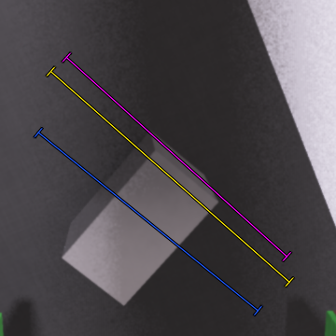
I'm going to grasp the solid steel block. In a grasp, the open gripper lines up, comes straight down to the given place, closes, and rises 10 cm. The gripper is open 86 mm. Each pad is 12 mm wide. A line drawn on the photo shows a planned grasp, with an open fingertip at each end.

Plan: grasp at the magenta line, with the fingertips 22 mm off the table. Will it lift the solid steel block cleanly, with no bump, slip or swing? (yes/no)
yes
